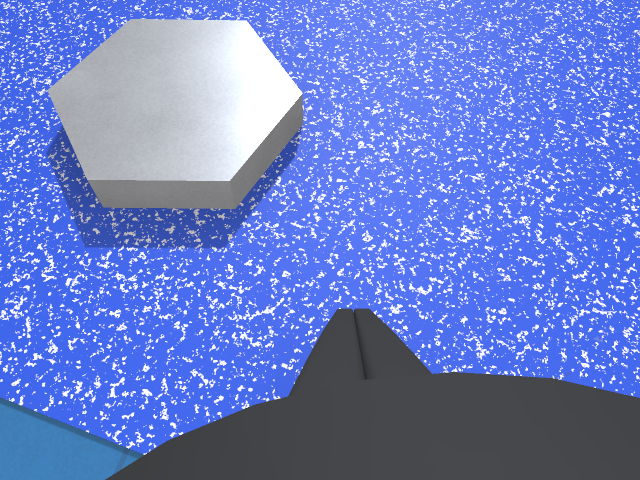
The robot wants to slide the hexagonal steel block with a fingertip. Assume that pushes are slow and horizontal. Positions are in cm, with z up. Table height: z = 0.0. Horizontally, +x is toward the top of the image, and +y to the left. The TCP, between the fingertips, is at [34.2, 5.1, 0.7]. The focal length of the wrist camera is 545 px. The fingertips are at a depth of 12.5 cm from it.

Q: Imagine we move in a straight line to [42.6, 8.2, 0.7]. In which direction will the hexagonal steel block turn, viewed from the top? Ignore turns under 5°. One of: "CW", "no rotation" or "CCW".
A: CCW
